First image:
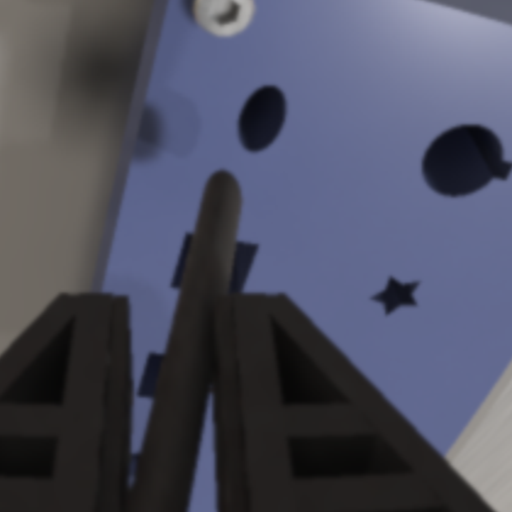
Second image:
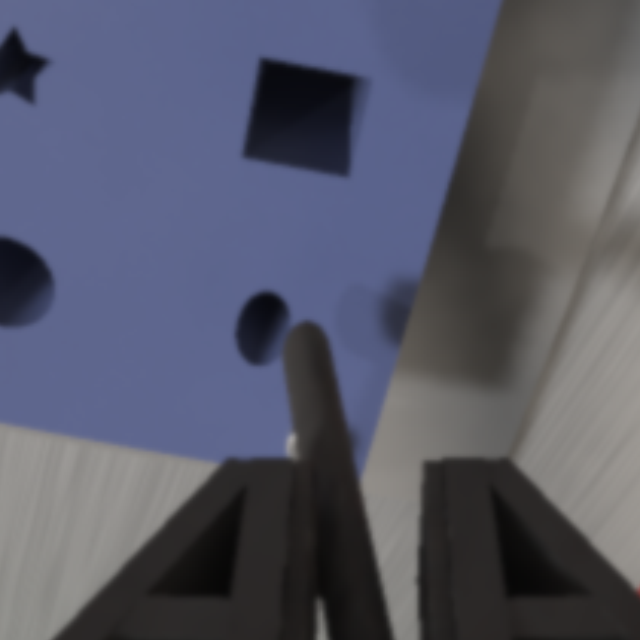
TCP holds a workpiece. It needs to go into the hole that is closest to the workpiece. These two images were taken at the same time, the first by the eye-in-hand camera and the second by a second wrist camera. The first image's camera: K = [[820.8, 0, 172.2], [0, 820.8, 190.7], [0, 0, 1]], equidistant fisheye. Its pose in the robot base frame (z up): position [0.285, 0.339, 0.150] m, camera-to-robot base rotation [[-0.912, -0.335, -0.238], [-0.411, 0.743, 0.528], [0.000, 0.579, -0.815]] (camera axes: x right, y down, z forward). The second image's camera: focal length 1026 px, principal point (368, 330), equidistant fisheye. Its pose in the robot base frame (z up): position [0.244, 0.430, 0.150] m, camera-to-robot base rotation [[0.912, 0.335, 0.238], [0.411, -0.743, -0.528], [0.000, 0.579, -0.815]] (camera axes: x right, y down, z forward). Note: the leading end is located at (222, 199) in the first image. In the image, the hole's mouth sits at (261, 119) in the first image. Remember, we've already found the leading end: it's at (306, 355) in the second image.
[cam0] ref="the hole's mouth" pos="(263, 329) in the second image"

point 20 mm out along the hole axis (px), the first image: (281, 232)
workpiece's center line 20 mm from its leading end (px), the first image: (195, 331)
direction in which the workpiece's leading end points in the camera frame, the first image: [0.16, -0.54, 0.83]
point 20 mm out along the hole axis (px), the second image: (242, 478)
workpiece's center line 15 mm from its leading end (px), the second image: (330, 484)
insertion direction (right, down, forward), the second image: [0.00, -0.58, 0.82]
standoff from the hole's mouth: 9.4 mm
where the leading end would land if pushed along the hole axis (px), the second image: (311, 292)
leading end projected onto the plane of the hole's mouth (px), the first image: (218, 150)
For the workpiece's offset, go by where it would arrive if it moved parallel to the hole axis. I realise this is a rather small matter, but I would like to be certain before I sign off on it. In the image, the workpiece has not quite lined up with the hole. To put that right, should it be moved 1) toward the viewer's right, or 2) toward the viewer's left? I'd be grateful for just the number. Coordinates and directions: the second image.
2
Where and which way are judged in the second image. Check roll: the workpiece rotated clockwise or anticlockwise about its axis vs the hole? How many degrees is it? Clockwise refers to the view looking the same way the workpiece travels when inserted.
12 degrees anticlockwise
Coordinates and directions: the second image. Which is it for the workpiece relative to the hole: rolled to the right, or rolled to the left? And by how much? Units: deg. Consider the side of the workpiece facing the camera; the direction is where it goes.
12 degrees left
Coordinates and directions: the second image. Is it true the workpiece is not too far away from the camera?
Yes
